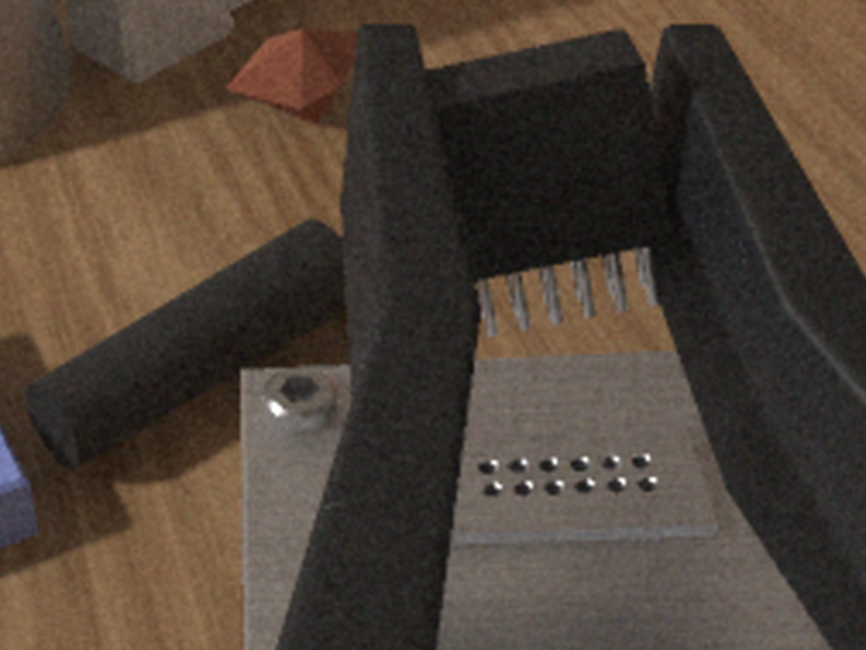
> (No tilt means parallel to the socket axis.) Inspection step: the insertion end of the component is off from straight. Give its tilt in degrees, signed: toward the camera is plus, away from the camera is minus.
5°
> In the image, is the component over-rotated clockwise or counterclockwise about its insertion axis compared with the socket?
counterclockwise
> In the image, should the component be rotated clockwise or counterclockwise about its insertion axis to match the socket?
clockwise
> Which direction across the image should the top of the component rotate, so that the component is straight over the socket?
Right
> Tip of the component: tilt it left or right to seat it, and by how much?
Left by 10°
